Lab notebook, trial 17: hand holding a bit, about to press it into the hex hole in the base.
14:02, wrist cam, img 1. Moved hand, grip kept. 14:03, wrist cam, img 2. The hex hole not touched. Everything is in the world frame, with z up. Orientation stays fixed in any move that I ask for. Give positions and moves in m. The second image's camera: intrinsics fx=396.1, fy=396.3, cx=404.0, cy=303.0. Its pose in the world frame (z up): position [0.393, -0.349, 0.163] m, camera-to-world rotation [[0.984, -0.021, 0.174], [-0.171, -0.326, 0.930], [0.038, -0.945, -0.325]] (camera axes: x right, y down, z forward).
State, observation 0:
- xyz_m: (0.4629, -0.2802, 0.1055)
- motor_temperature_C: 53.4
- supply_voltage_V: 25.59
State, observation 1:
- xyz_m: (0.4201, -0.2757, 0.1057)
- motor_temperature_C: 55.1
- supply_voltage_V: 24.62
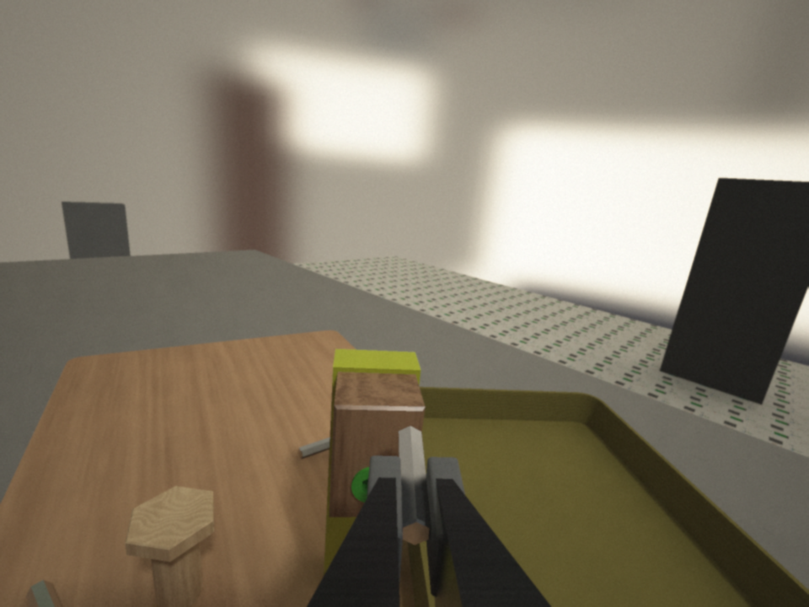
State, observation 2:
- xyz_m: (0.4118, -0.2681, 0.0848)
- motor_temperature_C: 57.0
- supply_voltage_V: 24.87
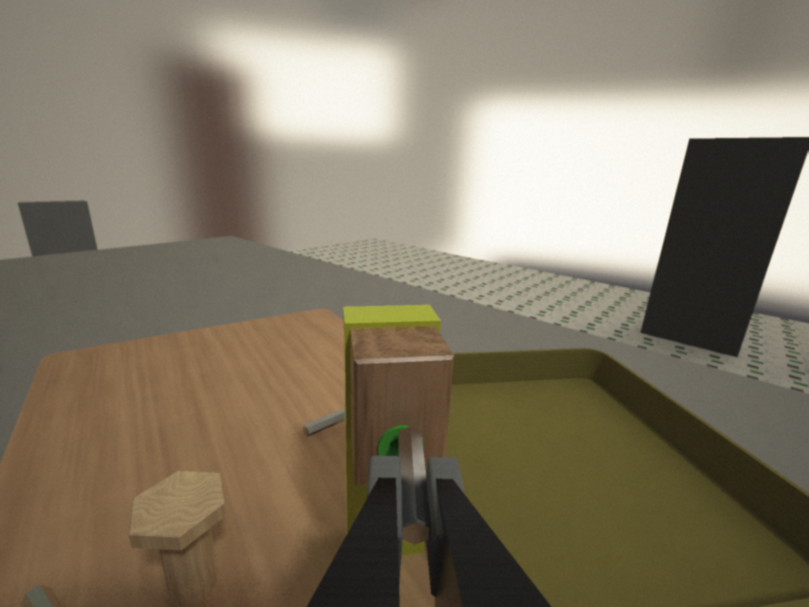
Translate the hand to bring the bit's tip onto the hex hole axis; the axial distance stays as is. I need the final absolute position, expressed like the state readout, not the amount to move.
(0.4099, -0.2681, 0.0784)

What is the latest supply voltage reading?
24.87 V
